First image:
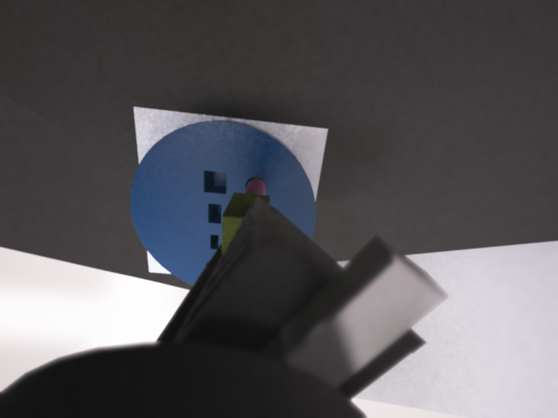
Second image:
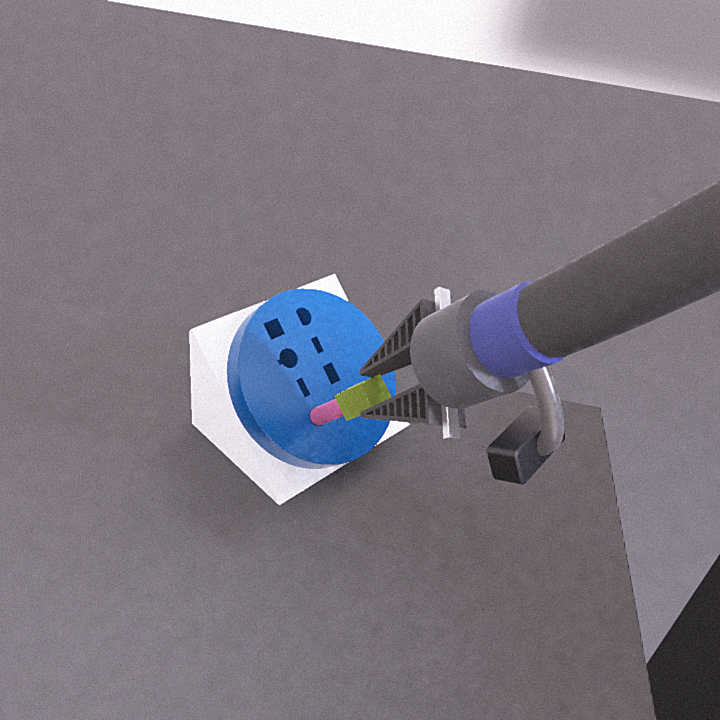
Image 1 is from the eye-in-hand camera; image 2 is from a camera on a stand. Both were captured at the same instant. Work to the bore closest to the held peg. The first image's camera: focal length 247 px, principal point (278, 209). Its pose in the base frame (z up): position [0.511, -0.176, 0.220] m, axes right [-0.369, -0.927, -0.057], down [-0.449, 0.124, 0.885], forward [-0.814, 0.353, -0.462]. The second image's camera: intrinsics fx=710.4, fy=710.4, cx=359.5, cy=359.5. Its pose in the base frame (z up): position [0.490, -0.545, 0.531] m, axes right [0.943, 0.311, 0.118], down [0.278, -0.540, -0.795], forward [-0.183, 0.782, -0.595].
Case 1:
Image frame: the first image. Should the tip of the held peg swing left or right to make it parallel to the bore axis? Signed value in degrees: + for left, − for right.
0.1
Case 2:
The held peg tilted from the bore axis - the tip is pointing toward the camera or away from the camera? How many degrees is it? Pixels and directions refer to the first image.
toward, 0.2°
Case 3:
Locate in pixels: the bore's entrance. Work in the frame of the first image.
(255, 186)
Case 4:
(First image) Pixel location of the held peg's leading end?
(256, 187)
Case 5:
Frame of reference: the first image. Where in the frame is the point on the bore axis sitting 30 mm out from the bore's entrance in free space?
(252, 197)
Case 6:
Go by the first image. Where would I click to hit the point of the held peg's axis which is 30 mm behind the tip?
(253, 198)
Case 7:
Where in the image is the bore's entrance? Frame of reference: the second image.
(317, 416)
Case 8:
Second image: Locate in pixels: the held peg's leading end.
(317, 416)
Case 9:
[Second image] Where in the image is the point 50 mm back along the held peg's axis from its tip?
(347, 404)
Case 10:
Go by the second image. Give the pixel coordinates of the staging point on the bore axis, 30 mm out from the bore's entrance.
(335, 409)
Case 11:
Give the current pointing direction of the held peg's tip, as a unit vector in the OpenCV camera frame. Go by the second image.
[-0.55, 0.27, 0.79]
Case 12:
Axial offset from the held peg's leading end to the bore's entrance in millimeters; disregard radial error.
1.2 mm
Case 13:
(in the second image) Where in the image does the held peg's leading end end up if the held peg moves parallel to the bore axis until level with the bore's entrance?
(316, 416)
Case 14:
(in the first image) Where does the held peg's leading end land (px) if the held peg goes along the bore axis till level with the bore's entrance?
(256, 186)
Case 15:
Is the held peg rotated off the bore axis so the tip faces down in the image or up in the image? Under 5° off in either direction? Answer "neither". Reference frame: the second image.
neither
